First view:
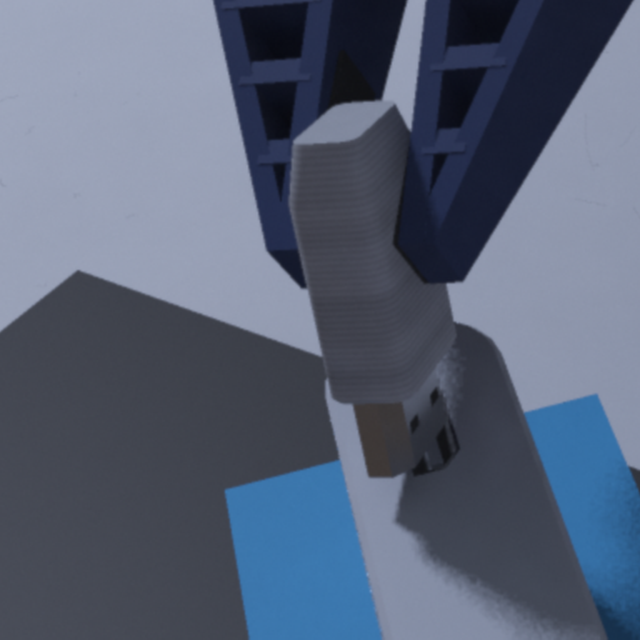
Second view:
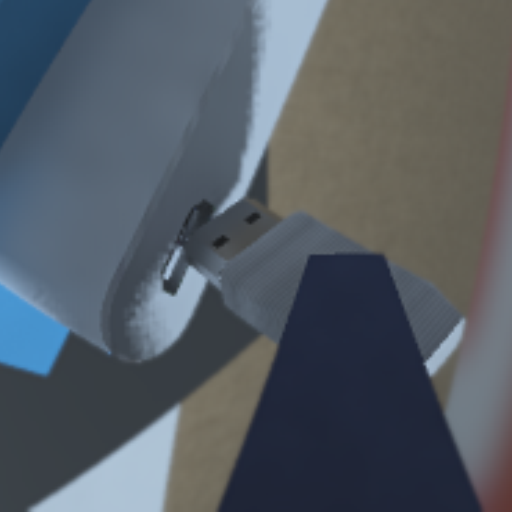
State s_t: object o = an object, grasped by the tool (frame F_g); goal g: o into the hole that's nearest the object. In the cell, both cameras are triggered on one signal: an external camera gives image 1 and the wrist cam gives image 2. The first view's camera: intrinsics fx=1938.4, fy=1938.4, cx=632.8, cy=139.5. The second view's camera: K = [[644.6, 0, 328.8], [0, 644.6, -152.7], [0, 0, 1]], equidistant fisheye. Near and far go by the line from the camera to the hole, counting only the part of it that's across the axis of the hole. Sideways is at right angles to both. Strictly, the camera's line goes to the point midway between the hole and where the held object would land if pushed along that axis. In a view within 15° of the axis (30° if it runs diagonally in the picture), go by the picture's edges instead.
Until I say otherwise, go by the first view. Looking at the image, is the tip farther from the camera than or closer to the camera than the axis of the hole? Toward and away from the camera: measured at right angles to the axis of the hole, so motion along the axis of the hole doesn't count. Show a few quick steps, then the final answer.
The first view: tip at (412, 446), hole at (425, 425)
The second view: tip at (218, 224), hole at (185, 246)
Let g be the gap along the axis, d the offset away from the first view's camera, and s the offset to the right in the first view
s ≈ -1.9 mm
In the first view it looks -1.9 mm out along the axis: 0.75 g + 0.66 d = -1.9
In the second view it looks -4.8 mm across the axis (down is positive): 0.99 d - 0.15 s = -4.8
Solving: g = 2.0 mm, d = -5.1 mm
=> Closer
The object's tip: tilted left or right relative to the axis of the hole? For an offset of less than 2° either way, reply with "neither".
neither
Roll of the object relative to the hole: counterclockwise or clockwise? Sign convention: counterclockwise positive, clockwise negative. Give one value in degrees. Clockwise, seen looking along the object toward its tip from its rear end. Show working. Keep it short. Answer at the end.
Across its tip, its midline runs from (392, 446) to (431, 445)
Matched to the hole, that would run from (391, 451) to (432, 440)
So it's rolled about 29° clockwise
=> -29
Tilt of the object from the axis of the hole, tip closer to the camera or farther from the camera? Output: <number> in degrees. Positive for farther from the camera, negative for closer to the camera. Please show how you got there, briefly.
If it were straight, the object would be seen about 48° from end-on
It's seen about 64° from end-on
Its rear end leans 64 - 48 = 16° farther from the camera, so its tip points closer to the camera
=> -16
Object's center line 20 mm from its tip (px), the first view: (376, 273)
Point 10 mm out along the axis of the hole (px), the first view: (412, 355)
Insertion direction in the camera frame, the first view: [0.08, 0.83, 0.56]
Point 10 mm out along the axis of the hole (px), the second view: (245, 268)
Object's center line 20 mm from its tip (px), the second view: (325, 298)
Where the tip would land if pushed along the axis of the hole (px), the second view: (206, 220)
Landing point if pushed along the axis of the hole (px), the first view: (414, 460)
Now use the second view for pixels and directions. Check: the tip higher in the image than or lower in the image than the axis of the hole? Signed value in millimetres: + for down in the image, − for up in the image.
-4.7
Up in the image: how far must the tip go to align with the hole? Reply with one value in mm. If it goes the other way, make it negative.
-4.7
